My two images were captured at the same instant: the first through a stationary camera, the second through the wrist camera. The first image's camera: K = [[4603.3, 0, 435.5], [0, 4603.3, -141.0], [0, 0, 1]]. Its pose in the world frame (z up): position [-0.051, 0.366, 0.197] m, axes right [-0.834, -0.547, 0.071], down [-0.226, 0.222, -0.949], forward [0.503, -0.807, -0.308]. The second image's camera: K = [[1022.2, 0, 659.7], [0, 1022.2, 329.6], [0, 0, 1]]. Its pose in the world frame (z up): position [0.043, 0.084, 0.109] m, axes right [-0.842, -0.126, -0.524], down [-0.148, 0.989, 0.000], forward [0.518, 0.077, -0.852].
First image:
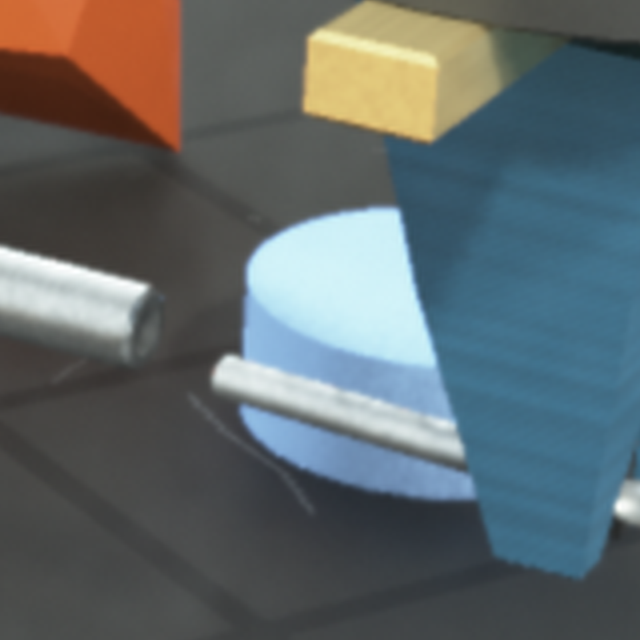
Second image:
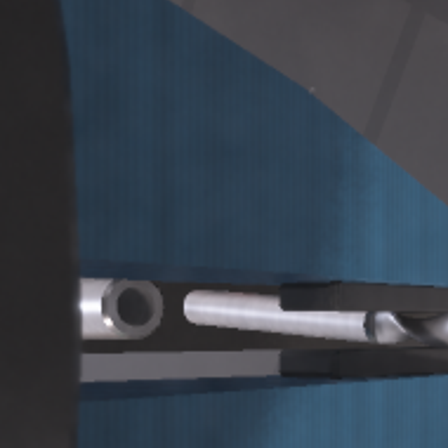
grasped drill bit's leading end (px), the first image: (221, 376)
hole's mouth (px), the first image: (147, 330)
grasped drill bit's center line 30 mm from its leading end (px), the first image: (563, 480)
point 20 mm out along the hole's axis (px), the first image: (378, 390)
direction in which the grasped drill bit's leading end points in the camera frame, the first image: [-0.87, -0.21, 0.44]
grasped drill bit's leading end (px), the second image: (197, 306)
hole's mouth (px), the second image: (135, 306)
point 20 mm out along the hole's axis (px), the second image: (266, 303)
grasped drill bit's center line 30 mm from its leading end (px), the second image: (421, 327)
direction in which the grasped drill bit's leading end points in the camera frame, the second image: [-0.85, -0.07, 0.52]
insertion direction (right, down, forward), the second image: [-0.85, 0.00, 0.52]
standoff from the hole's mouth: 6.7 mm
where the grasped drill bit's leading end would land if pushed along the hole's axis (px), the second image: (156, 307)
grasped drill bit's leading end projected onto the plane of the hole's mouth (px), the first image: (145, 356)

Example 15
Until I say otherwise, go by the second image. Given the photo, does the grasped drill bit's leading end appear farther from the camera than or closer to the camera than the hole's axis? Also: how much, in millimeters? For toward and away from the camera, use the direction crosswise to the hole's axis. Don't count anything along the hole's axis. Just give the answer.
farther, 2.2 mm

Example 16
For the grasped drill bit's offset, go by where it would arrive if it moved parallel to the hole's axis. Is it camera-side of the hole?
No.

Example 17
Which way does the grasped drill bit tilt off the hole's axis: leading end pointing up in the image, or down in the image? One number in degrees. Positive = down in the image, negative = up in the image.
-4

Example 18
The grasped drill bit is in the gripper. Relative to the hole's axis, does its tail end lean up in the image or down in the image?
down

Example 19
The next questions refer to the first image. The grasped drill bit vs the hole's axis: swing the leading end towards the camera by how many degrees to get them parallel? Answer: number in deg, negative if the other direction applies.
+4

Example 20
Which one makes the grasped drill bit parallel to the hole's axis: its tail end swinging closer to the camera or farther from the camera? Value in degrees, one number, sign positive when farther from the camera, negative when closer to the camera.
+4
